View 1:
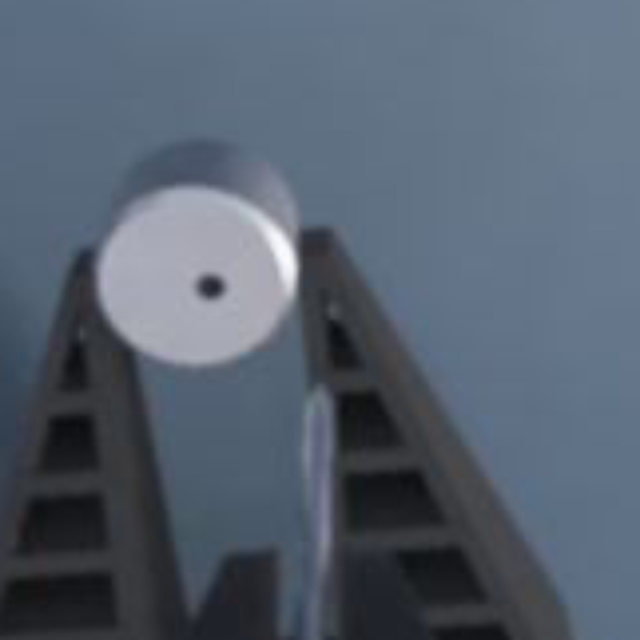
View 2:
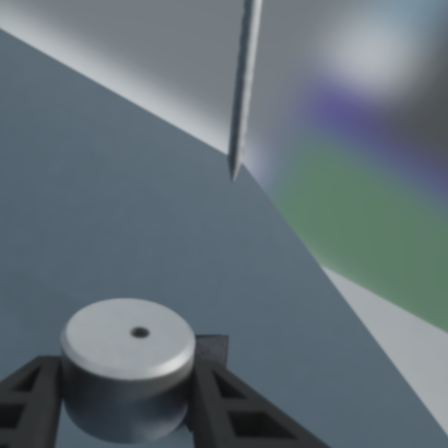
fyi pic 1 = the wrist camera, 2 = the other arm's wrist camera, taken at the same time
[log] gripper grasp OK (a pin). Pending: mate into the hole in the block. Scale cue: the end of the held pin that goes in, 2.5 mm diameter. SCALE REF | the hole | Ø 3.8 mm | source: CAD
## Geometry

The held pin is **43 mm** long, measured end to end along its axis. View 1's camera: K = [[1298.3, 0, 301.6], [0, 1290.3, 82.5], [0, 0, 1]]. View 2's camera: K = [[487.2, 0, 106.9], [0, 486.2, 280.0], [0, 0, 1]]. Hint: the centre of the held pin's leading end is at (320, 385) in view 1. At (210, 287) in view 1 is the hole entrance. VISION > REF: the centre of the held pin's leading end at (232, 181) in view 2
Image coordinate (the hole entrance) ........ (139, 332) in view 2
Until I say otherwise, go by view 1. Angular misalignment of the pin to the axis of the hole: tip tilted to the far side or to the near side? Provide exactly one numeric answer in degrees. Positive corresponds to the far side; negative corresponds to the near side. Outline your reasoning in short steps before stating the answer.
Tip at (320, 385)
30 mm back along its center line: (312, 582)
If it were straight, that would be at (320, 596)
The difference has a component of 13.4 px to the near side
At about 10.08 px/mm, that's 13.4 / 10.08 = 1.3 mm
Its tail end leans asin(1.3 / 30) = 2° that way, so its tip points to the far side
Answer: 2
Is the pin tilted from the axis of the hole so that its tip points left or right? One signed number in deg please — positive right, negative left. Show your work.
Tip at (320, 385)
30 mm back along its center line: (312, 582)
If it were straight, that would be at (320, 596)
The difference has a component of 9.4 px left
At about 12.59 px/mm, that's 9.4 / 12.59 = 0.7 mm
Its tail end leans asin(0.7 / 30) = 1° that way, so its tip points right
Answer: 1
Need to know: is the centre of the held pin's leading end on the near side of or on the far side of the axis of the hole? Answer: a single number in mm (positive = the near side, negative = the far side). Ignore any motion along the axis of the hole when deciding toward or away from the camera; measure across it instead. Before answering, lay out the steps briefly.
View 1: tip at (320, 385), hole at (210, 287)
View 2: tip at (232, 181), hole at (139, 332)
Let g be the gap along the axis, d the offset away from view 1's camera, and s the offset to the right in view 1
s ≈ 13.0 mm
In view 1 it looks 8.1 mm out along the axis: 0.49 g + 0.87 d - 0.07 s = 8.1
In view 2 it looks 25.3 mm out along the axis: 0.82 g - 0.57 d - 0.09 s = 25.3
Solving: g = 28.4 mm, d = -5.6 mm
Answer: 5.6
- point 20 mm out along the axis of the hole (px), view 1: (196, 377)
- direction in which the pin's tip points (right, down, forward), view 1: [0.03, -0.30, 0.95]
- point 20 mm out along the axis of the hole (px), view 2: (144, 234)
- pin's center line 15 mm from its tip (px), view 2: (243, 82)
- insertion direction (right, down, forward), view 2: [-0.01, 0.87, 0.49]
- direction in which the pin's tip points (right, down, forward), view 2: [0.00, 0.90, 0.44]
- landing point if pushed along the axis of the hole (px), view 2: (212, 325)
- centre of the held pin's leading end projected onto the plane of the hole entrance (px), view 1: (320, 254)
